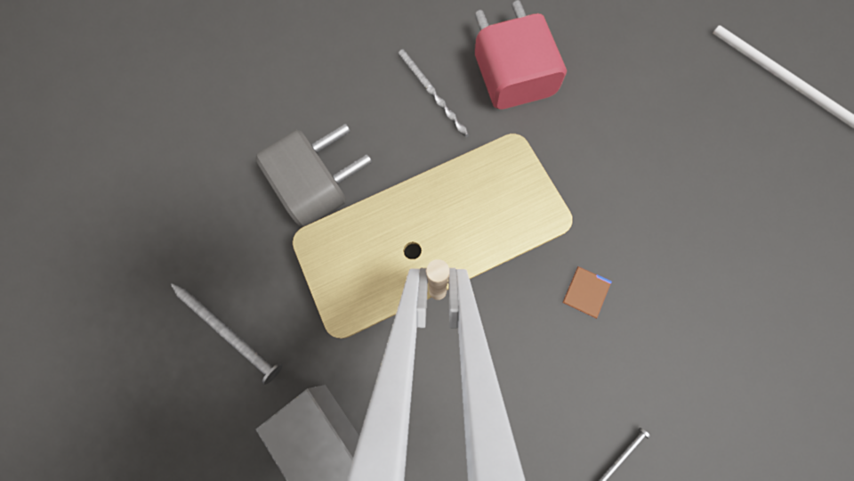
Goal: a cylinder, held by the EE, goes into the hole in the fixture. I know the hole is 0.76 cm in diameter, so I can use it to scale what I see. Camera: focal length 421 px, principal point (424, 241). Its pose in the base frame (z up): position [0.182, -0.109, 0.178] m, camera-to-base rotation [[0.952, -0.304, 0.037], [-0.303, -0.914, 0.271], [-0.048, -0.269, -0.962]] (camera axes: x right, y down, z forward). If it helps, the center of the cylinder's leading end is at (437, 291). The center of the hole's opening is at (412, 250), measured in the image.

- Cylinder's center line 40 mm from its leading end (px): (438, 270)
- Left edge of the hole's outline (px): (403, 250)
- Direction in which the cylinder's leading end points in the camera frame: [0.03, 0.26, 0.97]
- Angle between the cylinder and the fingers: 39°
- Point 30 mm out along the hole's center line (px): (405, 228)
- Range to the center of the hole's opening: 17.0 cm
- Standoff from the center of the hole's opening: 4 mm
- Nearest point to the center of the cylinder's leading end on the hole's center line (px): (411, 247)
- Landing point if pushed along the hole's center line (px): (438, 292)
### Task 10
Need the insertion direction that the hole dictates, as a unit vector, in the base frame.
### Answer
[0.00, 0.00, -1.00]
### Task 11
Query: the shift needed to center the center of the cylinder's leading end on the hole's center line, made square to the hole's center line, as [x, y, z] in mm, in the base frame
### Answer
[-4.5, 19.4, 0.0]
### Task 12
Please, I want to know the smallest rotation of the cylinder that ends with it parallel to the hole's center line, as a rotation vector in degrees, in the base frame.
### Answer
[-1, -1, 0]
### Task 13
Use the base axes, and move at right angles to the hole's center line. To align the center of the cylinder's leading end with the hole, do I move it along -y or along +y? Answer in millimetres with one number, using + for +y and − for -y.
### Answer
19
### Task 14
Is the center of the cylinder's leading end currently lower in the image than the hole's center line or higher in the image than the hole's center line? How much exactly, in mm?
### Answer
Lower, 17 mm
